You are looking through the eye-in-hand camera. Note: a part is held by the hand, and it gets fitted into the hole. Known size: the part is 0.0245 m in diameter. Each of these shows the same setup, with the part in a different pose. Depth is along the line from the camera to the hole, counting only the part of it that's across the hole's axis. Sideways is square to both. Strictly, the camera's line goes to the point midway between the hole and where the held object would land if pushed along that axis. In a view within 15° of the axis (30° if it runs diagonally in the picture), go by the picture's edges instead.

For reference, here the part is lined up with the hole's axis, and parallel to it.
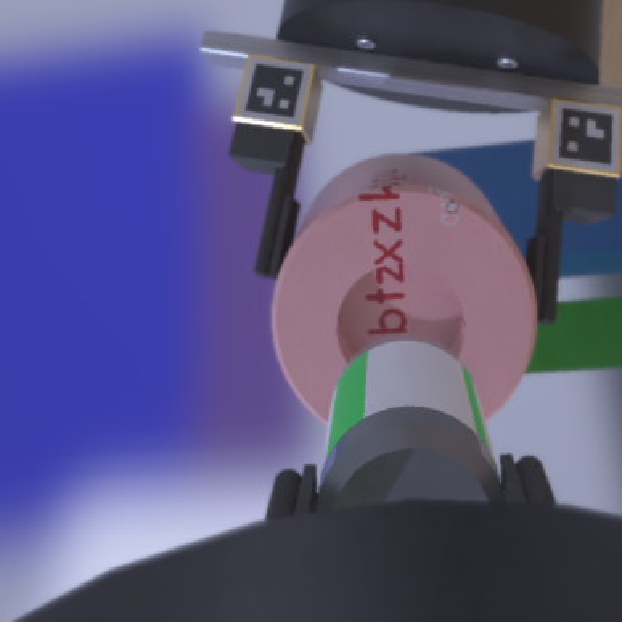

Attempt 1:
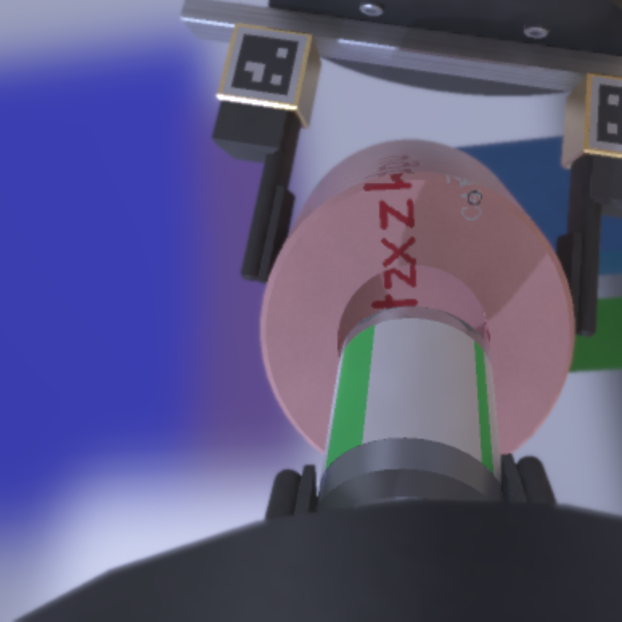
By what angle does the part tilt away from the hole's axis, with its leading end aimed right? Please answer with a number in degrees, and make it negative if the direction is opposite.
6
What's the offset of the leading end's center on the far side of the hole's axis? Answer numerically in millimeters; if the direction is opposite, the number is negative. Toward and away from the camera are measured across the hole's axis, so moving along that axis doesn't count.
-2
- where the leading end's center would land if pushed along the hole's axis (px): [413, 329]

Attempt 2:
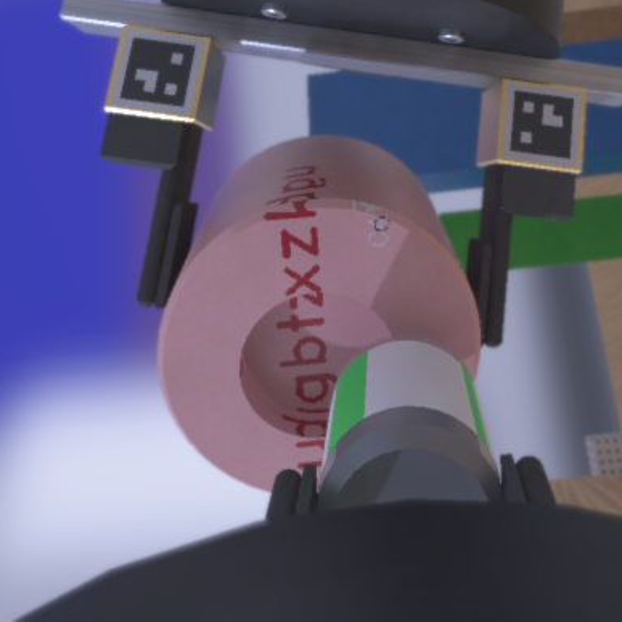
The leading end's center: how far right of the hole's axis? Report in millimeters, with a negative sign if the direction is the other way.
14
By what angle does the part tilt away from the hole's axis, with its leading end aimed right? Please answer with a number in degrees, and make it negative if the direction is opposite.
5
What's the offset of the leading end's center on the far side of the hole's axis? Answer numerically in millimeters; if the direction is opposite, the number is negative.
5
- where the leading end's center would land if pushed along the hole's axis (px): [400, 378]

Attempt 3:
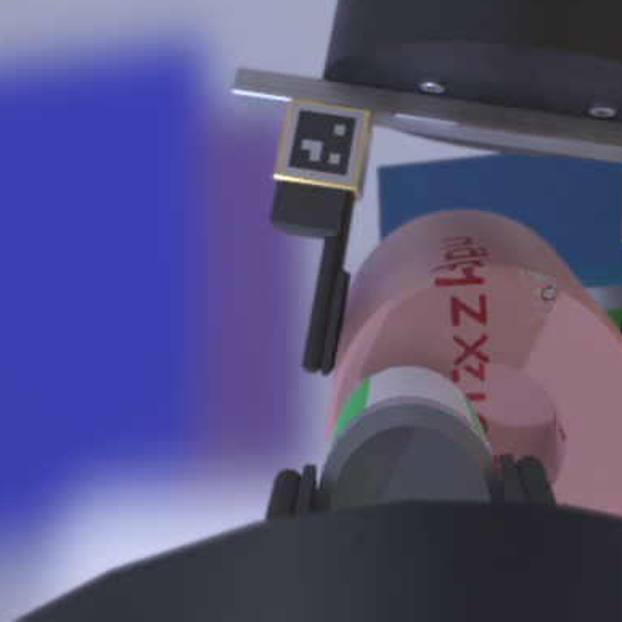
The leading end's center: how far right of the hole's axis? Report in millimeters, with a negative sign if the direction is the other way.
-13
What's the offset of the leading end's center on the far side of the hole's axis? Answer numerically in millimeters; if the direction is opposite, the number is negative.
-4
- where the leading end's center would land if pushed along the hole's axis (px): [407, 430]

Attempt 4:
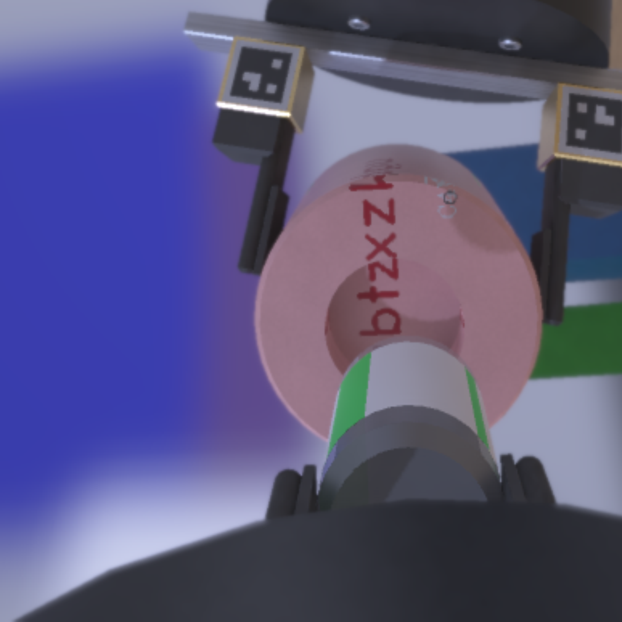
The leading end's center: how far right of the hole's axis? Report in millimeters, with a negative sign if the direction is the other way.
2
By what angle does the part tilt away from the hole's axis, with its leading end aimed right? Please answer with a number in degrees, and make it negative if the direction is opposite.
1
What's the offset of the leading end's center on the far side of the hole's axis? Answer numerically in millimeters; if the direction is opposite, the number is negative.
5
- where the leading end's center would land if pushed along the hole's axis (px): [406, 354]

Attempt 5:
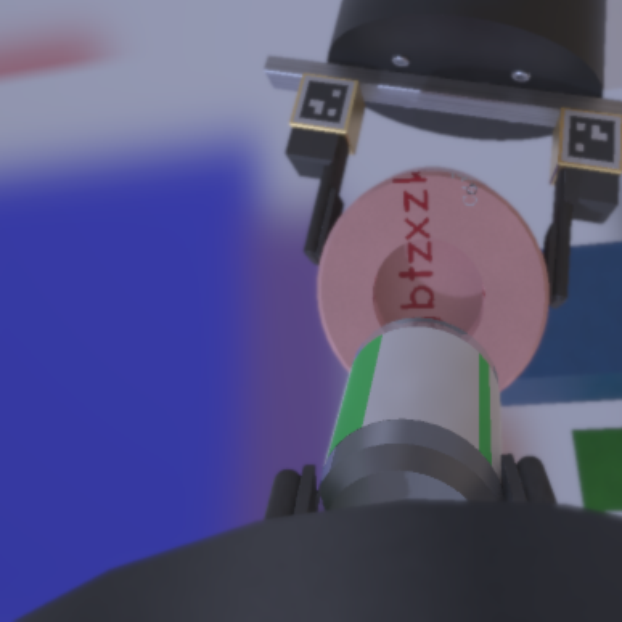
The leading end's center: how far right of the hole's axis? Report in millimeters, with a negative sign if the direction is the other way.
0
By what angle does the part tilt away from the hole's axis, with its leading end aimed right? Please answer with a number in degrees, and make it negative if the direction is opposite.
3
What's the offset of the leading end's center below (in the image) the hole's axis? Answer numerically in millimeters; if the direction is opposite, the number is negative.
2
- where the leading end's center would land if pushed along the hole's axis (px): [429, 304]

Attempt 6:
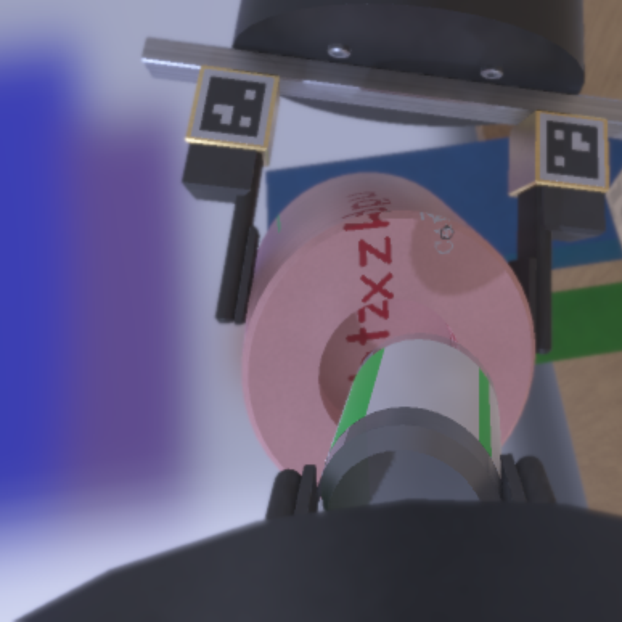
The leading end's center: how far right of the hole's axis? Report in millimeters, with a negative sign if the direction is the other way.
4
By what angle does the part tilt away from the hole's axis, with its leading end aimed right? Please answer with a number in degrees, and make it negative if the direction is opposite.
17
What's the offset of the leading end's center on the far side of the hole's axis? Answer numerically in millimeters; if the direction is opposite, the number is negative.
-1
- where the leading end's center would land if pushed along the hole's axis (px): [408, 360]

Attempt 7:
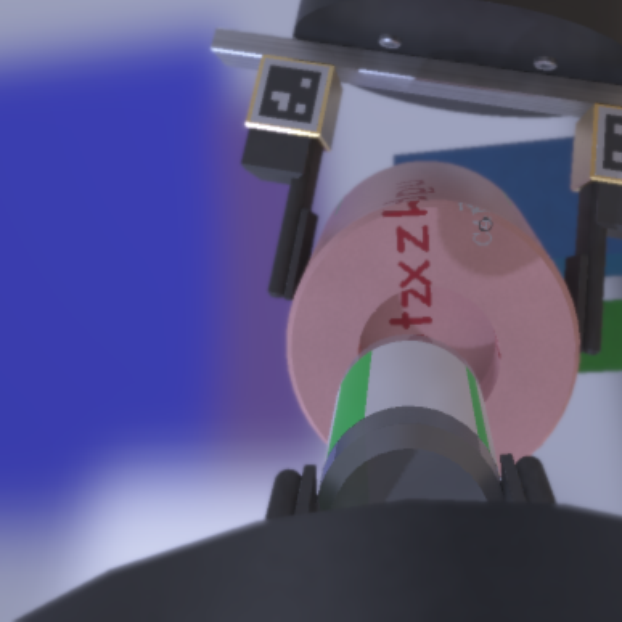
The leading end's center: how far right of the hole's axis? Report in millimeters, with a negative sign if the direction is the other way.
-4
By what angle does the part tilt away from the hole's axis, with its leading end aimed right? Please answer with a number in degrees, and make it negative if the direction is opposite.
0
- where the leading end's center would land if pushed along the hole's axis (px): [409, 357]
